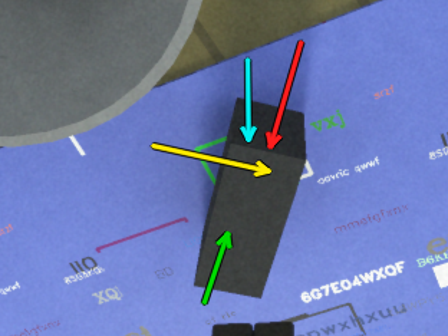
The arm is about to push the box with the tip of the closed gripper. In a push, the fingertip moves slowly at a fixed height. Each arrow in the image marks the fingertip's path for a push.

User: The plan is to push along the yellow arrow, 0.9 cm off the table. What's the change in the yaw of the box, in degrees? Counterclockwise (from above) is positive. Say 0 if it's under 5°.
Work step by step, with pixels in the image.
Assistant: The push goes from (153, 145) to (268, 171).
In the image, it goes mostly right.
The center of mass is at (249, 198). Projected to the push's height, it's at (250, 186).
The push's line passes above the center of mass.
Pushing right, above the center of mass, turns it clockwise.
Answer: -36
